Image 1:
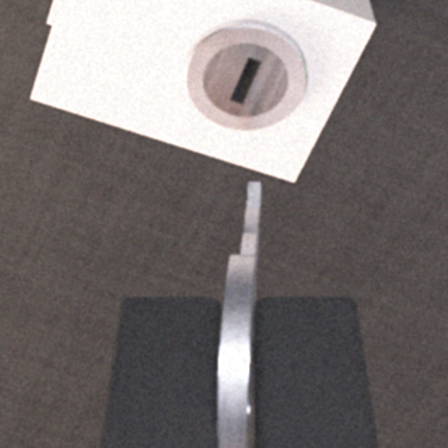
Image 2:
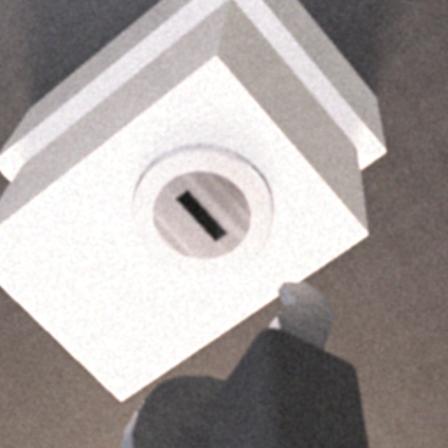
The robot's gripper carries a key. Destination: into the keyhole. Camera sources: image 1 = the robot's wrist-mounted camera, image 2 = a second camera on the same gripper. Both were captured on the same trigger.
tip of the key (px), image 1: x=254, y=196

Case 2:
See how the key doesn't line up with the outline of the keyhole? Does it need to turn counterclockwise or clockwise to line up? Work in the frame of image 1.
clockwise
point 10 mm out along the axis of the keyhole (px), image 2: x=195, y=247
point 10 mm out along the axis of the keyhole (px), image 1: x=245, y=112
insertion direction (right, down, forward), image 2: [0.05, -0.43, 0.90]
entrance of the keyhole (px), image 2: x=201, y=216
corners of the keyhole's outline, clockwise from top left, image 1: x=248, y=56, x=262, y=61, x=242, y=104, x=229, y=100

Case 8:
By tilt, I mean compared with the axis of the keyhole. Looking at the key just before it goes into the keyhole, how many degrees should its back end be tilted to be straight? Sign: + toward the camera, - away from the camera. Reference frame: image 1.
-10°

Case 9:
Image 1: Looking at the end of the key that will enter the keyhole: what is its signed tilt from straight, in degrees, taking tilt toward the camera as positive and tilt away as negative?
-10°
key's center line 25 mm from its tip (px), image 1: x=247, y=279
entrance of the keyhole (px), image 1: x=245, y=80

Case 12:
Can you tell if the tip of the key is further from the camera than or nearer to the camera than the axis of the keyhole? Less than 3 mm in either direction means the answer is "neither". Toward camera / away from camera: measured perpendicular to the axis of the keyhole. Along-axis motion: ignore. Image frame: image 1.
further
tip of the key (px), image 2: x=308, y=292
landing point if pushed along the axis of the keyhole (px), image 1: x=254, y=163
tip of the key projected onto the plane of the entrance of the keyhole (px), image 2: x=308, y=260
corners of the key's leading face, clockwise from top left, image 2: x=304, y=282, x=320, y=292, x=312, y=302, x=297, y=292

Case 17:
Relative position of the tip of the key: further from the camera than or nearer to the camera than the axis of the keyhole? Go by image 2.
further

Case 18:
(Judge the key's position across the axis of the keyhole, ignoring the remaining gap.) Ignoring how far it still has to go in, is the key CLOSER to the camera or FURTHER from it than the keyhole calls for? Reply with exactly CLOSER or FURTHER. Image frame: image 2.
FURTHER
